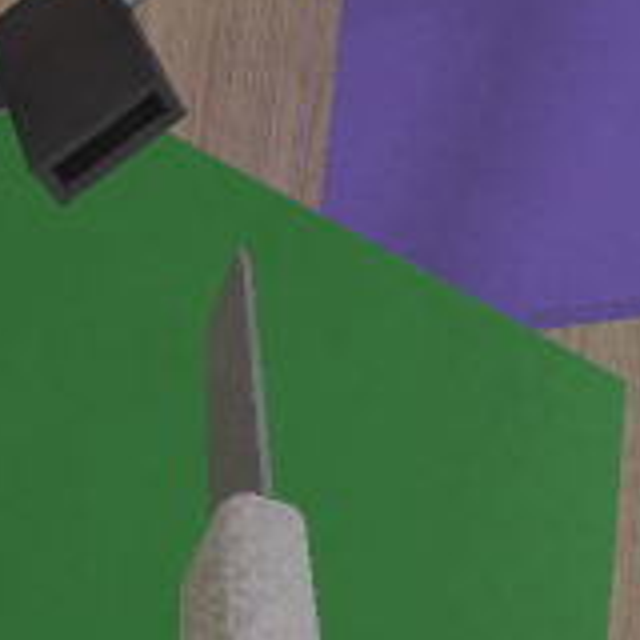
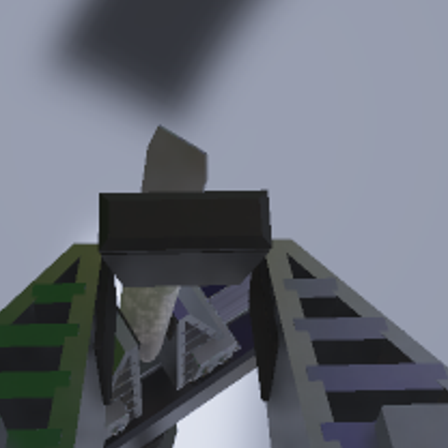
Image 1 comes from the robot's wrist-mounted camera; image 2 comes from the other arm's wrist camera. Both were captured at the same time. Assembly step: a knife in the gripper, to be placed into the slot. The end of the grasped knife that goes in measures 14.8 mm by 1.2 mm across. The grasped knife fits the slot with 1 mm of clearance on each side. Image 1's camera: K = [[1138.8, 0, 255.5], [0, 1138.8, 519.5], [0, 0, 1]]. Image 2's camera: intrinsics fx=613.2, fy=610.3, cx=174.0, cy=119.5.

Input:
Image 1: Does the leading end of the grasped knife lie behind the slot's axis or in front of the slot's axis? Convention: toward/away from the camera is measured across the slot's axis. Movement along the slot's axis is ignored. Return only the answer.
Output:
behind
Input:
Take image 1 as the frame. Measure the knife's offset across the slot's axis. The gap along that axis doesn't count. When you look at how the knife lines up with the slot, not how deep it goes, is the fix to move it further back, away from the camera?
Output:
No
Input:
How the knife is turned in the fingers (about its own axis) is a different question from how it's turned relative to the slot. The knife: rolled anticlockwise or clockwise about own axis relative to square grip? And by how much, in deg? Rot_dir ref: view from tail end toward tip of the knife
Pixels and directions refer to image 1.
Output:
clockwise, 23.0°
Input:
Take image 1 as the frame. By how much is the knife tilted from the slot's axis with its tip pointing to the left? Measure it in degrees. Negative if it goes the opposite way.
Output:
-10.8
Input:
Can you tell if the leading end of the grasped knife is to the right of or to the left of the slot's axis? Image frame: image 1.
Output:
right
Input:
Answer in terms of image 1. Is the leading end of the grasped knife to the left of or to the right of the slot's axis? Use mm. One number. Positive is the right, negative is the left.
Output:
6.4
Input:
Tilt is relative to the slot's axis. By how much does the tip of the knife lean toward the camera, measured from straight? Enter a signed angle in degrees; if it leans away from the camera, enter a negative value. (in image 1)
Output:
-15.7°
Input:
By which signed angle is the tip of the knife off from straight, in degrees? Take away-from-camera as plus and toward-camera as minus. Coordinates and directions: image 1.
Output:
+15.7°
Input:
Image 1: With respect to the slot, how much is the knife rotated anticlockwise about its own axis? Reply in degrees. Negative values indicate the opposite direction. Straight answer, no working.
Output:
35.9
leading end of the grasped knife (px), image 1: [225, 281]
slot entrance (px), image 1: [109, 143]
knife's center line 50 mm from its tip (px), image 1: [237, 491]
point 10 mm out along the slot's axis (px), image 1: [127, 186]
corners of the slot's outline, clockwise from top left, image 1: [50, 173], [154, 95], [168, 113], [65, 189]
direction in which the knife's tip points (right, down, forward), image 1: [-0.05, -0.63, 0.78]
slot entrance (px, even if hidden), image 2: [181, 265]
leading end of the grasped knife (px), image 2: [182, 139]
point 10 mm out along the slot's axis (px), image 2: [180, 273]
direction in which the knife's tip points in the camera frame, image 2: [0.12, -0.63, -0.77]
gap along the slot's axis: 4.9 mm
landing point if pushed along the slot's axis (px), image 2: [182, 131]
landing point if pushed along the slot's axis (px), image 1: [215, 260]
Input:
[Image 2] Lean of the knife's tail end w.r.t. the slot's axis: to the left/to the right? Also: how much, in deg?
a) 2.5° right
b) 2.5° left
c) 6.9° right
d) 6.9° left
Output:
d
